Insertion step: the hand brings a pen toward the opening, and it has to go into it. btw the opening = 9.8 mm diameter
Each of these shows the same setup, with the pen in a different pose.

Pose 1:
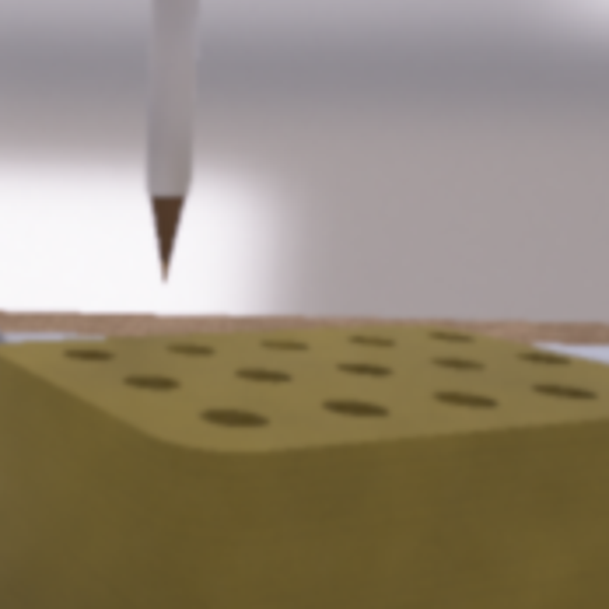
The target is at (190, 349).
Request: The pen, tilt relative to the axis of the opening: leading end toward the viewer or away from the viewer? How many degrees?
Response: 3 deg away
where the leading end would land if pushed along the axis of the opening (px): (160, 343)

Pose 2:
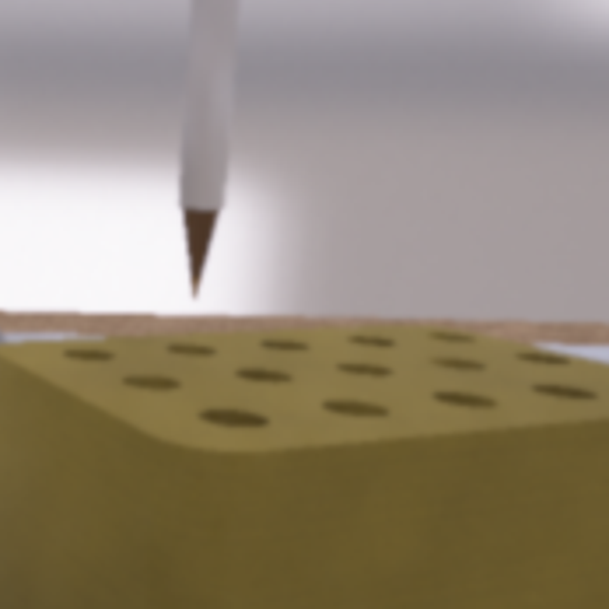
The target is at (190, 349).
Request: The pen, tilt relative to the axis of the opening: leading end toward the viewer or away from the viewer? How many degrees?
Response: 0 deg
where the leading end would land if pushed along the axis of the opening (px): (190, 349)

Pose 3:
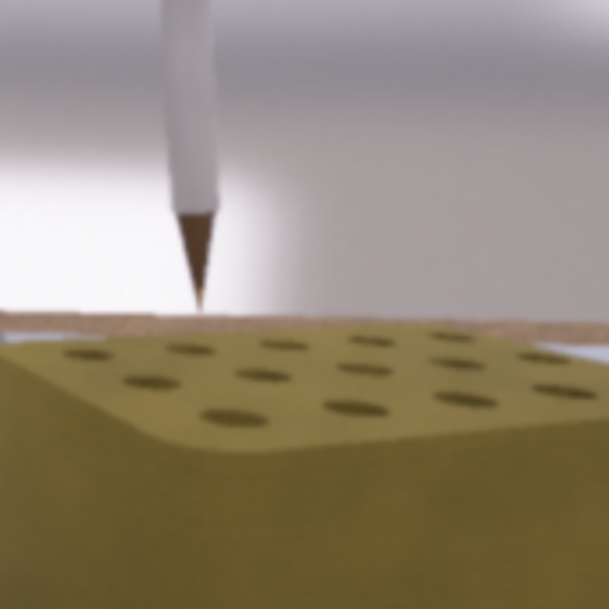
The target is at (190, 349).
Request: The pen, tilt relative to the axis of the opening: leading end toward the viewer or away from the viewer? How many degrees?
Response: 3 deg toward
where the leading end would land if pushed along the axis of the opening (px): (196, 360)

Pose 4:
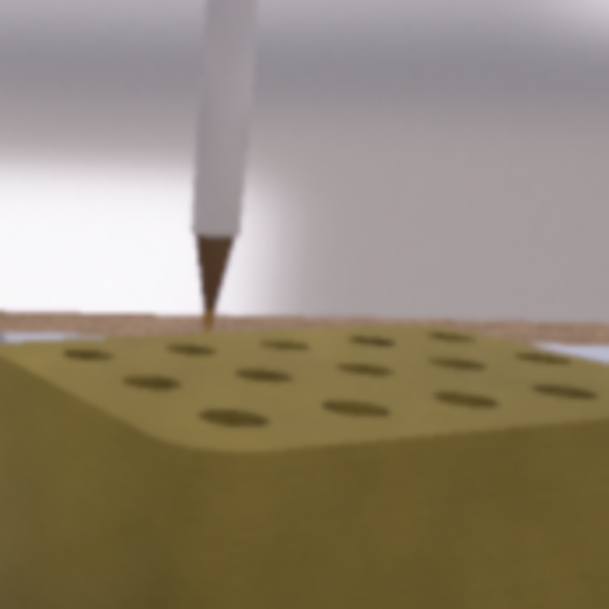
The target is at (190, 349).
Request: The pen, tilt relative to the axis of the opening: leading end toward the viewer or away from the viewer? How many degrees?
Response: 1 deg away
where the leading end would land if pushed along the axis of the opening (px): (205, 365)

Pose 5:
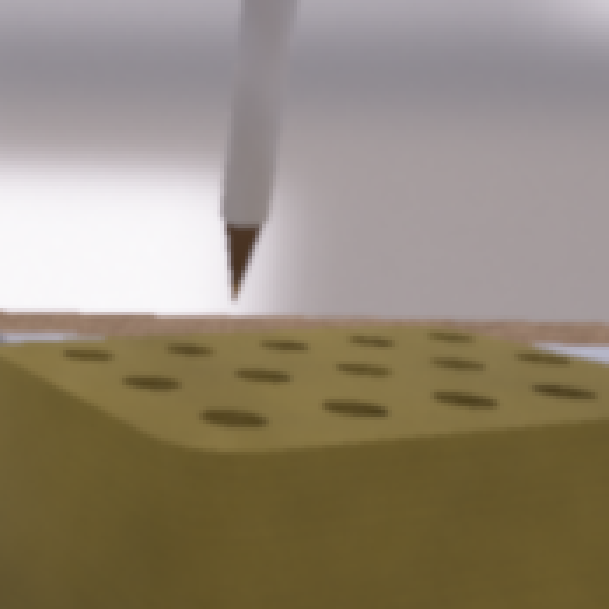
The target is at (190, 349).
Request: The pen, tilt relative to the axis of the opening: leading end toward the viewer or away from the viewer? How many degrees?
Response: 22 deg away
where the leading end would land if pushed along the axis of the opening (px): (230, 353)

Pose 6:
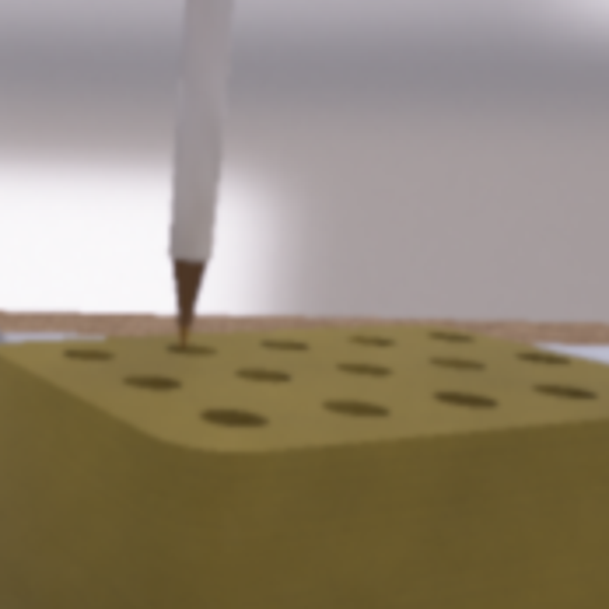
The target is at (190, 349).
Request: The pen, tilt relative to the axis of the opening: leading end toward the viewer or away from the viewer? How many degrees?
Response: 0 deg
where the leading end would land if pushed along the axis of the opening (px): (182, 349)

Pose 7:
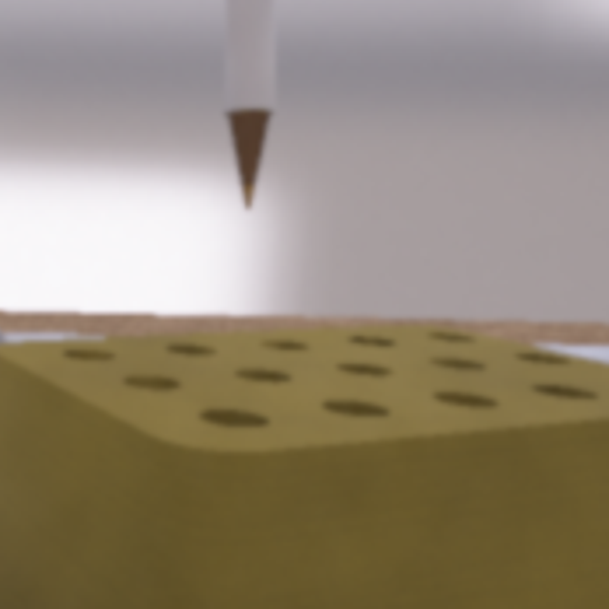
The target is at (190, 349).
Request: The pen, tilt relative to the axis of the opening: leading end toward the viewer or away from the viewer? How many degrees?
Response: 10 deg toward
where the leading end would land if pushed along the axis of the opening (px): (236, 357)

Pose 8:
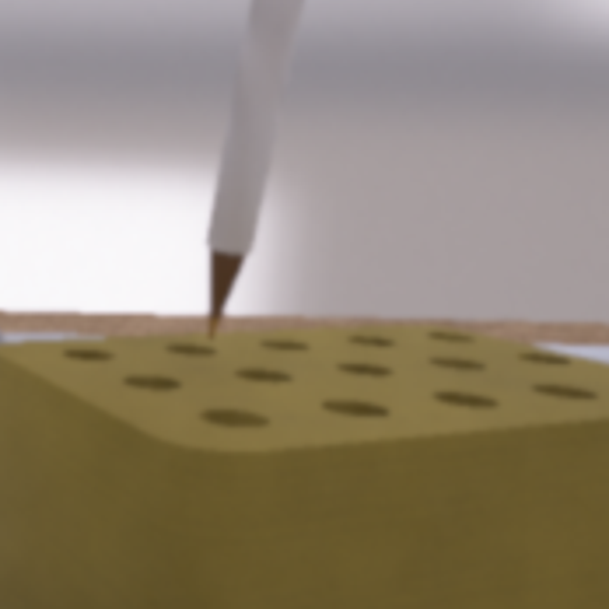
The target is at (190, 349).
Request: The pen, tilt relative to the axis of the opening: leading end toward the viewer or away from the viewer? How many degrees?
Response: 5 deg away
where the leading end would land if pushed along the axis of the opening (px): (208, 353)
